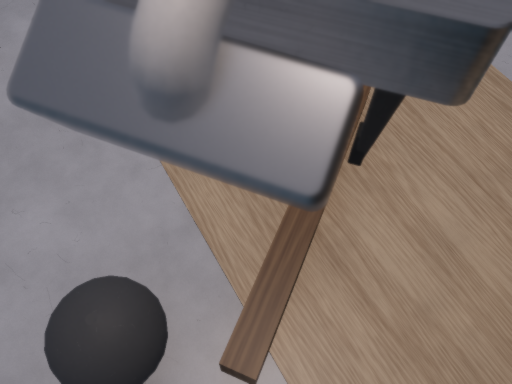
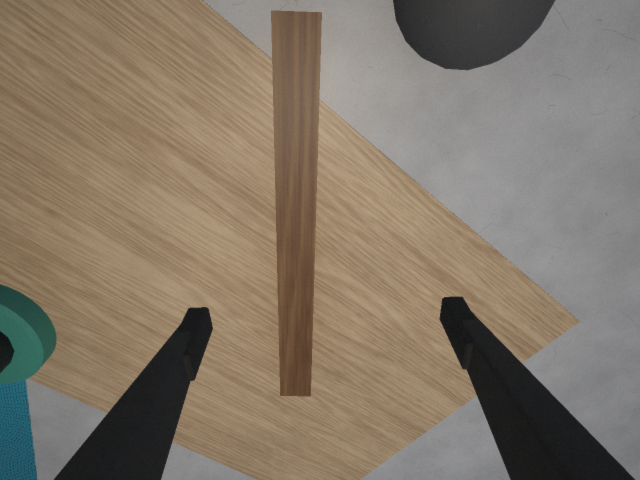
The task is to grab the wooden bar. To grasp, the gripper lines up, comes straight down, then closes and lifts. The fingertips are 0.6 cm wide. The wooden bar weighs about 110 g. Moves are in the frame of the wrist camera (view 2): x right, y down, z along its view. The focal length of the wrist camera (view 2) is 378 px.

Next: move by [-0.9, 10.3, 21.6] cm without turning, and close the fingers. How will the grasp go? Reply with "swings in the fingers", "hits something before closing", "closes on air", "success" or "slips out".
closes on air
